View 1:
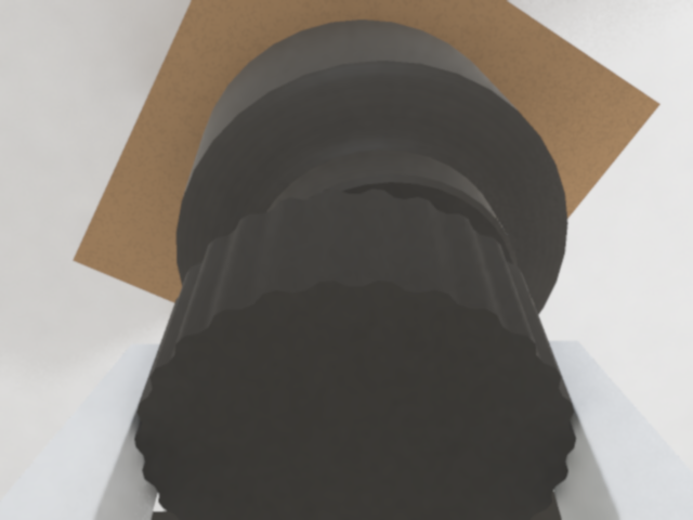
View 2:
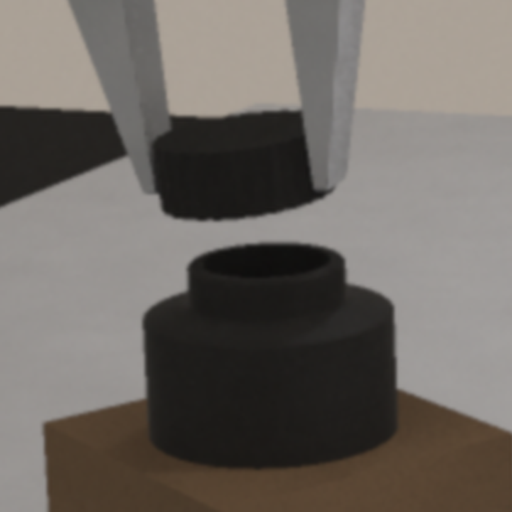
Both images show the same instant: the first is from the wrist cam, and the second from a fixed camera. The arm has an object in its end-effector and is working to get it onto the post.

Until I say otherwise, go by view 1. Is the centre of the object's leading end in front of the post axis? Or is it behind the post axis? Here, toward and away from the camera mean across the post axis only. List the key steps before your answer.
View 1: leading end at (353, 350), post at (384, 303)
View 2: leading end at (248, 196), post at (266, 261)
Let g be the gap along the axis, d the offset away from view 1's camera, and s the offset to the right in view 1
s ≈ -5.7 mm
In view 1 it looks 5.3 mm out along the axis: 0.56 g + 0.82 d + 0.04 s = 5.3
In view 2 it looks 17.9 mm out along the axis: 0.97 g - 0.24 d - 0.07 s = 17.9
Solving: g = 16.9 mm, d = -4.8 mm
Answer: In front

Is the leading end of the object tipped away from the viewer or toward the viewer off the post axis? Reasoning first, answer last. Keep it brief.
If it were straight, the object would be seen about 38° from end-on
It's seen about 40° from end-on
Its tail end leans 40 - 38 = 2° away from the viewer, so its leading end points toward the viewer
Answer: Toward

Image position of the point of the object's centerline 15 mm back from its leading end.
(354, 434)

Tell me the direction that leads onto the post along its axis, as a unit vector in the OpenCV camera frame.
[-0.07, -0.50, 0.86]

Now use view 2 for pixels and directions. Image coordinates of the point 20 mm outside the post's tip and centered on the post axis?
(263, 190)

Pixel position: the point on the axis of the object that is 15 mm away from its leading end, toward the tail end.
(241, 144)

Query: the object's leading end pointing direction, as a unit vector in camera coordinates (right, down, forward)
[0.13, 0.98, 0.17]

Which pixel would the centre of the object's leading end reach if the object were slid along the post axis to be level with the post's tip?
(251, 256)

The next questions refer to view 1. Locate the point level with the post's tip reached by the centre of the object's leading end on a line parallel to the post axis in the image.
(345, 284)
